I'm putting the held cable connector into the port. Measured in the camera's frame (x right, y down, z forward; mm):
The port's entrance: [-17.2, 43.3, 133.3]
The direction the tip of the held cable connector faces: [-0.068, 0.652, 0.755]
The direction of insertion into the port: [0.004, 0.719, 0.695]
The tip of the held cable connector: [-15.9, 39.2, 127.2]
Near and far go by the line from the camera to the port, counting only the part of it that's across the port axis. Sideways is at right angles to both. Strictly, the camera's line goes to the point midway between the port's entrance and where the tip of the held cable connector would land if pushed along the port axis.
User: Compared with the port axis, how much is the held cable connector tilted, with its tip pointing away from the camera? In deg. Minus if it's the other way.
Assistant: +6
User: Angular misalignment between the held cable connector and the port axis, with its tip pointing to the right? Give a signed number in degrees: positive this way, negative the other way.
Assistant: -3
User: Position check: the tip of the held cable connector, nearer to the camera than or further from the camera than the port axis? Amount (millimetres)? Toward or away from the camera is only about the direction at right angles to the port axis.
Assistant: Nearer, 1.8 mm
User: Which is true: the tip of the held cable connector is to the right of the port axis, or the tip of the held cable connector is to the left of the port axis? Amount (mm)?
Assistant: Right, 0.9 mm
